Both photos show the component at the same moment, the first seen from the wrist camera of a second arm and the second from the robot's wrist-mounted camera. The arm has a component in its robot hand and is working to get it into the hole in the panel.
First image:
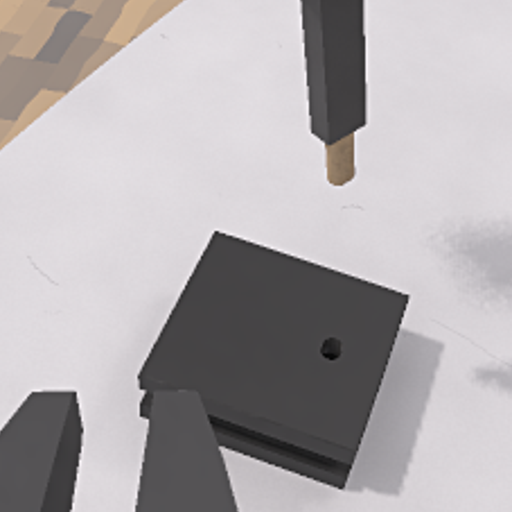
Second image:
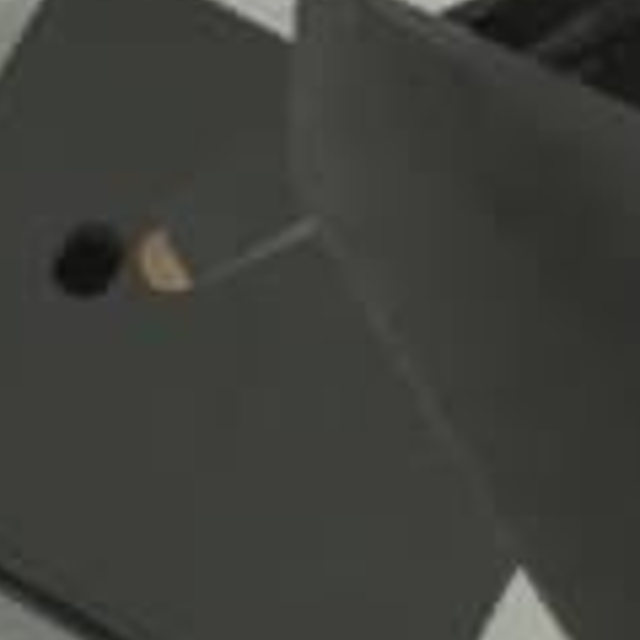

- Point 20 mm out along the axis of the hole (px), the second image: (109, 189)
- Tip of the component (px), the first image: (341, 176)
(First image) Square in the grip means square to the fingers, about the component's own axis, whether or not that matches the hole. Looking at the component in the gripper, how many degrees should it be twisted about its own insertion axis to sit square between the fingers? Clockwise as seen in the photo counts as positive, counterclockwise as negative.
24.8°
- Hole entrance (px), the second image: (88, 260)
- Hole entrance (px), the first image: (331, 348)
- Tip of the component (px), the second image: (182, 254)
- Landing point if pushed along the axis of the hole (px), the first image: (311, 313)
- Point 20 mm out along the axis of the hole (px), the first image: (346, 290)
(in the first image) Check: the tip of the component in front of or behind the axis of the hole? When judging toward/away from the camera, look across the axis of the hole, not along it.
Behind
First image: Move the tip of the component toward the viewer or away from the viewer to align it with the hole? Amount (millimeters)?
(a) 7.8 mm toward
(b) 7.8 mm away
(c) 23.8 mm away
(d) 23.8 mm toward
a
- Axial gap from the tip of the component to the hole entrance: 41.8 mm
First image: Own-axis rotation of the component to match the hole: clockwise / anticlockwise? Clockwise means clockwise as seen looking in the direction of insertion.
Anticlockwise
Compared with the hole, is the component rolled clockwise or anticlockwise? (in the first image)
Clockwise
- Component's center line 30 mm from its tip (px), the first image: (334, 41)
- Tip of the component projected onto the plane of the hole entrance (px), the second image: (125, 392)
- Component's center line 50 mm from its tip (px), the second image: (480, 61)
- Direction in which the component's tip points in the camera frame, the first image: [0.09, 0.58, 0.81]
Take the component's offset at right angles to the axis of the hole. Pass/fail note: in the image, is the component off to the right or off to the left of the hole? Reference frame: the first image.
Off to the left
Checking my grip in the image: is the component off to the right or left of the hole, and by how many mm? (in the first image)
Left, 5.9 mm
